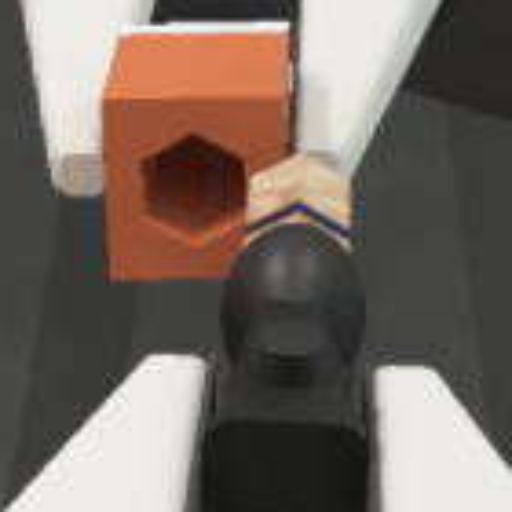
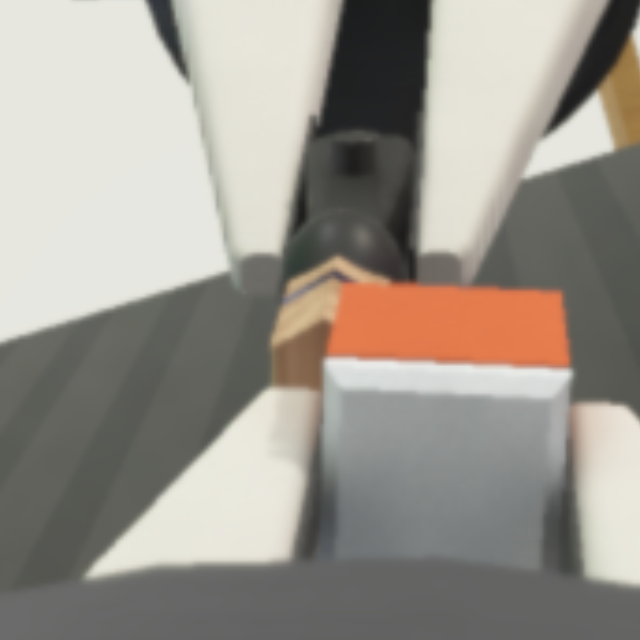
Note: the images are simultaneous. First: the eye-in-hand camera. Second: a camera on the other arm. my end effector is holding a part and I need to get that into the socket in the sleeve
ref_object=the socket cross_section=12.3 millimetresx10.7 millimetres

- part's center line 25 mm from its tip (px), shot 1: [292, 313]
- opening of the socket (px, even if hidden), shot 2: [445, 399]
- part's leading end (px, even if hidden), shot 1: [298, 203]
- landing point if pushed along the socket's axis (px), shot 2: [322, 390]
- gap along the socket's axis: 4.1 mm
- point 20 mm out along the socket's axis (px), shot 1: [181, 273]
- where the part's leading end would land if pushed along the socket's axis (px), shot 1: [299, 187]

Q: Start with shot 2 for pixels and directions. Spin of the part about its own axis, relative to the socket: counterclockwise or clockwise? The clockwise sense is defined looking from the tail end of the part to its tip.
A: clockwise

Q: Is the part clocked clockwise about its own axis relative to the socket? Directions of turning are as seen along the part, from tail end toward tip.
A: yes
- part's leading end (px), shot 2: [325, 375]
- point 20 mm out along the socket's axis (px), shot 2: [449, 331]
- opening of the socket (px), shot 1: [194, 190]

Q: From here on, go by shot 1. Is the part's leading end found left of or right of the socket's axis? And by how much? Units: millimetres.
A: 10.8 mm right

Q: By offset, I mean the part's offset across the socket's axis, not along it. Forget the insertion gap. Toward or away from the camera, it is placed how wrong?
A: Too much toward the camera
